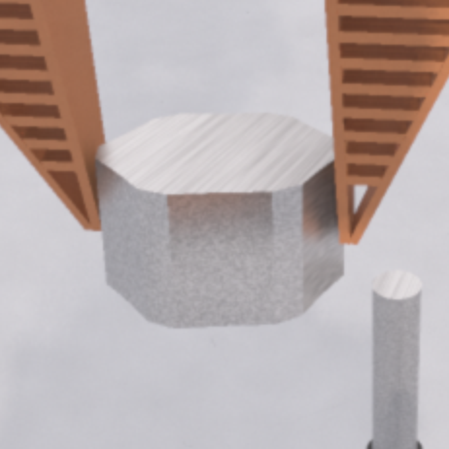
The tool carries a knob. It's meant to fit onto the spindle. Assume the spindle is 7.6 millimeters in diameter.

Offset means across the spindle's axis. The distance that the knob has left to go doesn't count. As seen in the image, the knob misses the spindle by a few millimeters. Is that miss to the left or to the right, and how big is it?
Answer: To the left, 25.4 mm
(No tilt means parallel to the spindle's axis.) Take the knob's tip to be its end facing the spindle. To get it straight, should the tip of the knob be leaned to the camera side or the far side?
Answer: Lean it 7° to the far side.
